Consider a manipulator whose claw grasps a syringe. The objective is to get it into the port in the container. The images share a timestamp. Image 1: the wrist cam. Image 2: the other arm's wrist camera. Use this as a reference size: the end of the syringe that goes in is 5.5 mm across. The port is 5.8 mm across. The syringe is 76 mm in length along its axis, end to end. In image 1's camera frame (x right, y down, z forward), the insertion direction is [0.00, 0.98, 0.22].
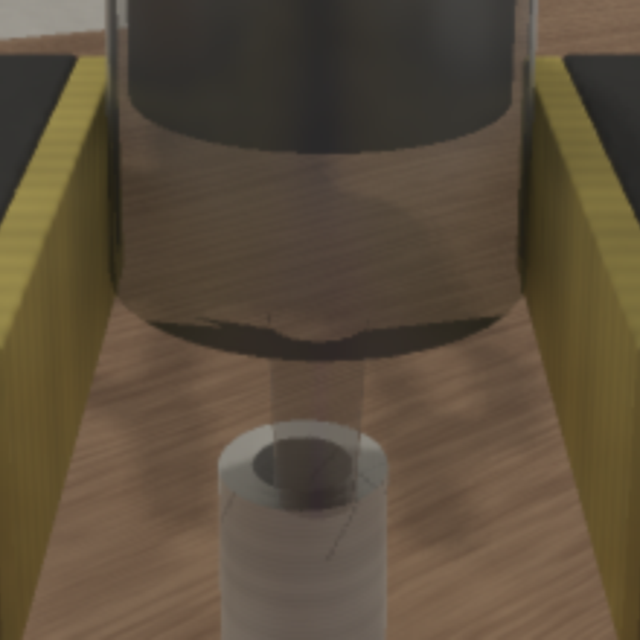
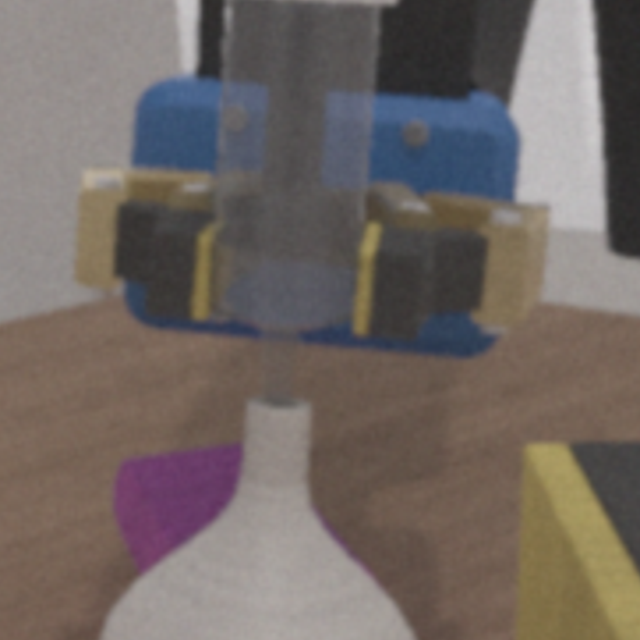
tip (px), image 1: (315, 496)
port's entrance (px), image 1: (303, 463)
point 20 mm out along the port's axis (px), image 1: (302, 130)
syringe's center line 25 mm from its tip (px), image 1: (320, 57)
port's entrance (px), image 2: (279, 404)
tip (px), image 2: (277, 396)
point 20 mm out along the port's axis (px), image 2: (290, 272)
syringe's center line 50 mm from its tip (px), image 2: (299, 63)
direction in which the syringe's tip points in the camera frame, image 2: [-0.06, 0.97, 0.21]
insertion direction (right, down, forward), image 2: [-0.07, 0.98, 0.21]
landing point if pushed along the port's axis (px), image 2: (277, 397)
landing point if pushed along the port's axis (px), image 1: (315, 499)
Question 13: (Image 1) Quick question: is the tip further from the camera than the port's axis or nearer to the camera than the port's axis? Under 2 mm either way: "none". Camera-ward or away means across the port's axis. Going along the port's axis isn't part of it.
nearer
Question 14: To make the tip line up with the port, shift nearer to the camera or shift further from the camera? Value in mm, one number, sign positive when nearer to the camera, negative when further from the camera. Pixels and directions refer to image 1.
-3.7
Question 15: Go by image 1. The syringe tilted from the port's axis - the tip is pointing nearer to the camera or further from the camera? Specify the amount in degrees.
nearer, 1 degree
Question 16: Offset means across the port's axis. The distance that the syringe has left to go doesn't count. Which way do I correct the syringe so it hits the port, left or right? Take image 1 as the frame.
left
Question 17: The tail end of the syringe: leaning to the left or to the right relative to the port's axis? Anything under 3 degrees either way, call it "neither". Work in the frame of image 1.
neither
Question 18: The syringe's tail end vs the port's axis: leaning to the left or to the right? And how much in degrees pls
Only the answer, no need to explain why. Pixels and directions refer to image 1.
right, 1 degree
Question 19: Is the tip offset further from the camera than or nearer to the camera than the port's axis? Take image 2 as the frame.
further
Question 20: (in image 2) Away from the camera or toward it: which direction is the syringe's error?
Away from the camera.
